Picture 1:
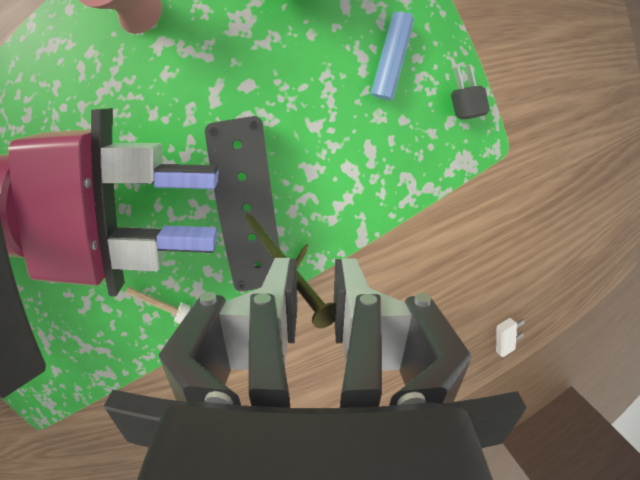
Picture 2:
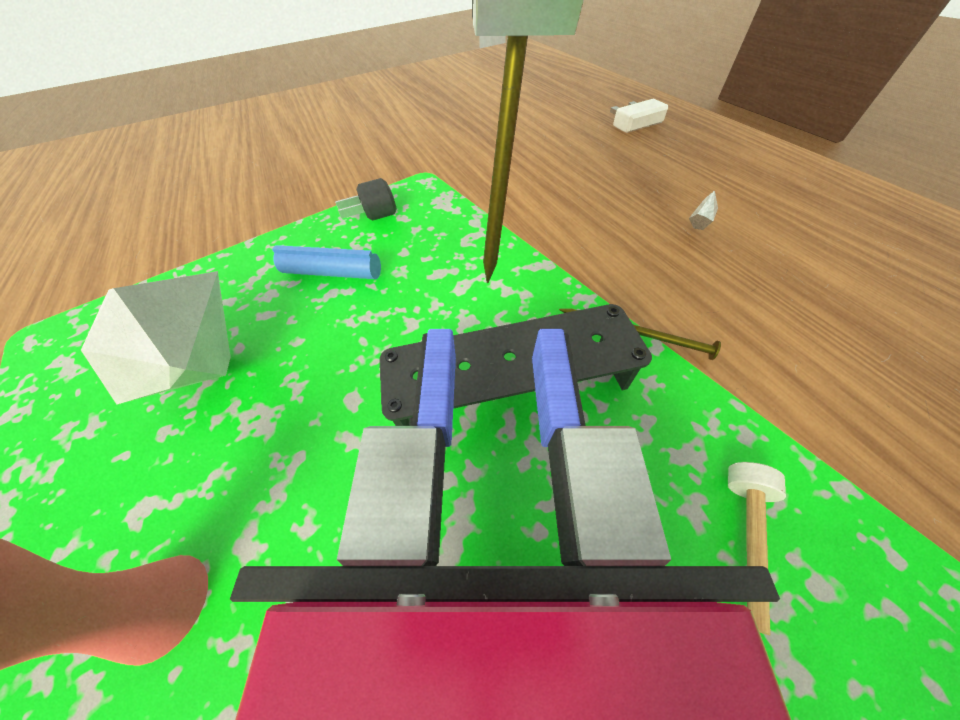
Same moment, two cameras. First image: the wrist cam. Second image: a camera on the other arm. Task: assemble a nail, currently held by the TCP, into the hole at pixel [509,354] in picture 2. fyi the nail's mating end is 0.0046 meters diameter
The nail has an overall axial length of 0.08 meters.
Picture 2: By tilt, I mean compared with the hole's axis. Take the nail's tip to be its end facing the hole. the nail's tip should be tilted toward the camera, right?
no
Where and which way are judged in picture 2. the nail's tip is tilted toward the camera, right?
yes
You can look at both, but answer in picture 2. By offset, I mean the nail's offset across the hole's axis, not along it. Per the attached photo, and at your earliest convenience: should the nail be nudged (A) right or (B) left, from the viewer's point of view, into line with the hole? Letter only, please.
A
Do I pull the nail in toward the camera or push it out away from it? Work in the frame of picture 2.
Push it out away from the camera, 1 mm.
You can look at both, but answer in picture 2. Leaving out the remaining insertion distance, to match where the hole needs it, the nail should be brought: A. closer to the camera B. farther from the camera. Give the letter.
B
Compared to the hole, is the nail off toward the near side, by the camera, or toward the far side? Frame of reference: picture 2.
Toward the near side, 1 mm.
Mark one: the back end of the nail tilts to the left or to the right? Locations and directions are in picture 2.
right
